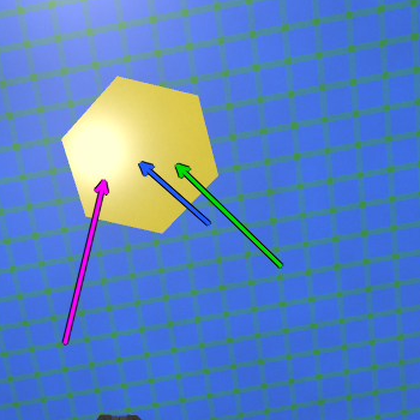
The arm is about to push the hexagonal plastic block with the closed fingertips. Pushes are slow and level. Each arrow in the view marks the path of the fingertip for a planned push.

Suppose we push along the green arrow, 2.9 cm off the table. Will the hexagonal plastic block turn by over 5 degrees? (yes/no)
yes
